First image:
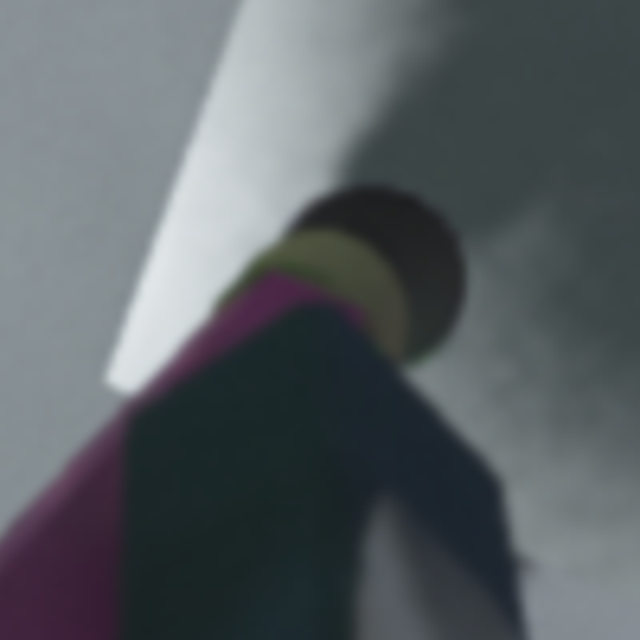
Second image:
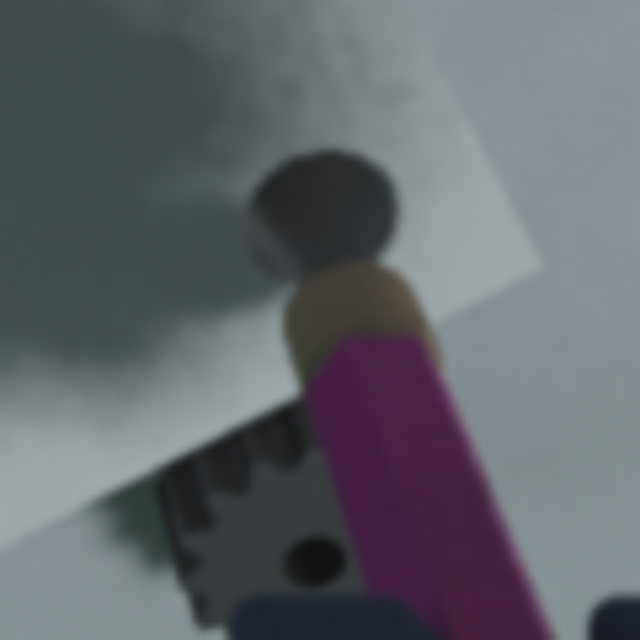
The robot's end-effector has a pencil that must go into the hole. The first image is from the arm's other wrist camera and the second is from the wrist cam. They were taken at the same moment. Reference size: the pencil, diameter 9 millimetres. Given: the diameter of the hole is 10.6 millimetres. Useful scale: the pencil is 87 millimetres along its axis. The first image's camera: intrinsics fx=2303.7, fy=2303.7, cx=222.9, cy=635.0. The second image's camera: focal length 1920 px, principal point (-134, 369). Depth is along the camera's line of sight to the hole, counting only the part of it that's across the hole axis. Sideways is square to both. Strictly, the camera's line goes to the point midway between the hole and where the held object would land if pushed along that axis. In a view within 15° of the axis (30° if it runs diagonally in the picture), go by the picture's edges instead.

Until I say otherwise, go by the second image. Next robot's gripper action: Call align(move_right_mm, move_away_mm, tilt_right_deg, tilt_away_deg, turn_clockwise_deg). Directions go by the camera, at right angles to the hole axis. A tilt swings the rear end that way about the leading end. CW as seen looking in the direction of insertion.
align(1.0, -1.7, 3, -5, 0)
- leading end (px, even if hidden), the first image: (324, 312)
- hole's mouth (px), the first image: (370, 282)
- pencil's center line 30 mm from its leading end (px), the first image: (165, 516)
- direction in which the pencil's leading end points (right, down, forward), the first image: [0.24, -0.39, 0.89]
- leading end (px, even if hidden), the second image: (346, 310)
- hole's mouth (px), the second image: (321, 221)
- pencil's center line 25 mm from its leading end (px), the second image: (439, 558)
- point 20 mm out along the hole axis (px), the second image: (389, 362)
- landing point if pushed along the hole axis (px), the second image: (317, 246)
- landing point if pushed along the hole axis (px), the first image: (351, 252)
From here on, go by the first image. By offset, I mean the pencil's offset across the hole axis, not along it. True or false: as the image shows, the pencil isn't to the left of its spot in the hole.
False
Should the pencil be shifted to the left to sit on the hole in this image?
No
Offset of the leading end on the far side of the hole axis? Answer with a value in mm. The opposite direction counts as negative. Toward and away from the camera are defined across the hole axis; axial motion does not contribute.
-1.1
